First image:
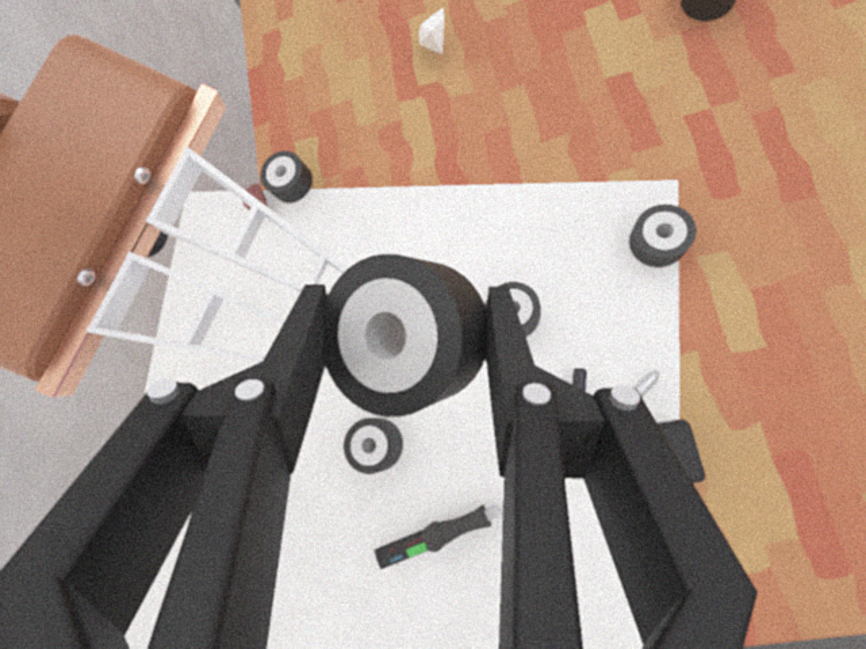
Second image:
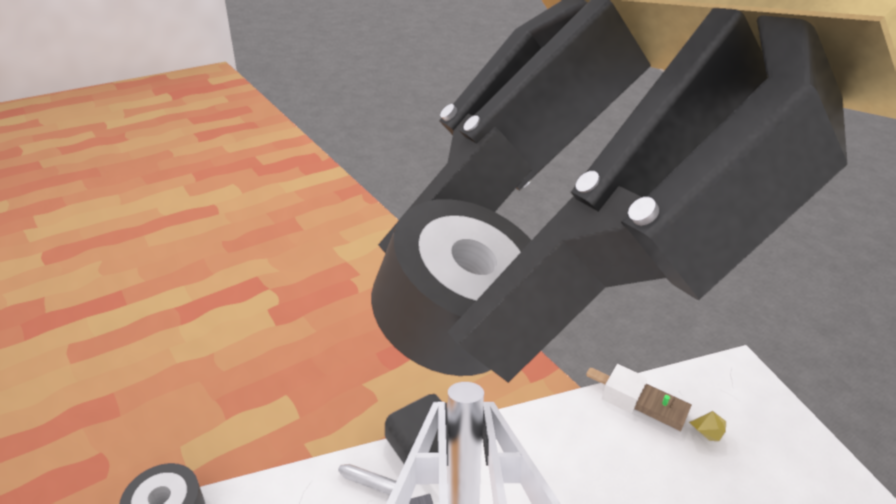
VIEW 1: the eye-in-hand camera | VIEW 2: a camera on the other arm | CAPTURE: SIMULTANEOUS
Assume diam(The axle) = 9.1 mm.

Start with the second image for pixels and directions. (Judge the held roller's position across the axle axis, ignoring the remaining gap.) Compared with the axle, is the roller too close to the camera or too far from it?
Too close

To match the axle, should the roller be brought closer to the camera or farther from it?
Farther

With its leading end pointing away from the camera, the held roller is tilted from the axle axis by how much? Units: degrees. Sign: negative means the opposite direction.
22

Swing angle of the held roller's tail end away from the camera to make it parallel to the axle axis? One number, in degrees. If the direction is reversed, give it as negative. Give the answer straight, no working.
22

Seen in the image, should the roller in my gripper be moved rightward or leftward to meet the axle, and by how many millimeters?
Rightward, 5 mm

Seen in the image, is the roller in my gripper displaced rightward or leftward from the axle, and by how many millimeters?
Leftward, 5 mm
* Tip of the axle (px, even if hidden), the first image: (419, 358)
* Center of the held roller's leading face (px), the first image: (424, 331)
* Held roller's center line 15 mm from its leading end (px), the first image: (395, 334)
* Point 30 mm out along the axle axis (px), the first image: (421, 351)
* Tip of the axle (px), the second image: (465, 392)
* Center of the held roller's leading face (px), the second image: (444, 312)
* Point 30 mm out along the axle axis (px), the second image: (468, 284)
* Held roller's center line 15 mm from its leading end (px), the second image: (466, 270)
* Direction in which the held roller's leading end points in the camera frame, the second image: [-0.33, 0.69, 0.65]
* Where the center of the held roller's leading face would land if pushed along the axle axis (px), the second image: (444, 395)
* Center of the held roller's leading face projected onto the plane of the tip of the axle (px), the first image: (422, 340)
